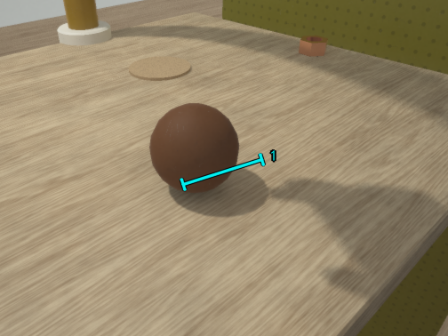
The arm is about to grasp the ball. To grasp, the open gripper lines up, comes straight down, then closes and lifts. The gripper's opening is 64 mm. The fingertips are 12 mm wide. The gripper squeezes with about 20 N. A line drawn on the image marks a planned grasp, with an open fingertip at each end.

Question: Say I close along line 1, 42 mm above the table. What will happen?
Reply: The fingers miss it, and close on air.
